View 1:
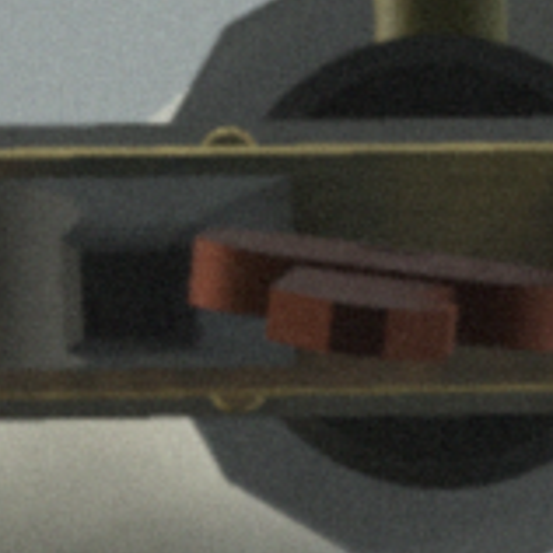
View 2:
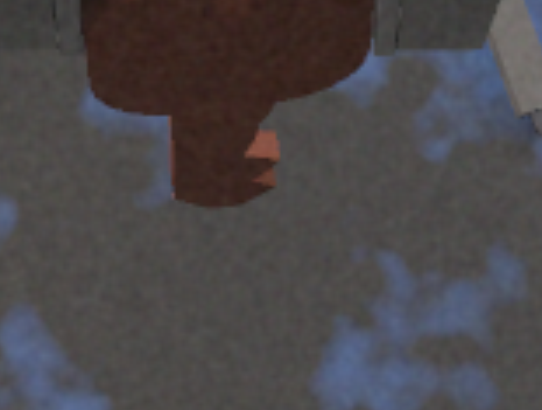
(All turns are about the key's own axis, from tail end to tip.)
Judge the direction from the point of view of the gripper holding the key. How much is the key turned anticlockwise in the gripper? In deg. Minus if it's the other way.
8
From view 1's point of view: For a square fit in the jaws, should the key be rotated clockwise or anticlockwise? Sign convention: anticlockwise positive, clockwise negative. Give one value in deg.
8
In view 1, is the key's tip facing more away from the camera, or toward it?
Toward
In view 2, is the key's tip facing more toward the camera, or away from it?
Away
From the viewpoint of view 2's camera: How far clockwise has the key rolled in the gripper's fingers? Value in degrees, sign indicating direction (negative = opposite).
-8
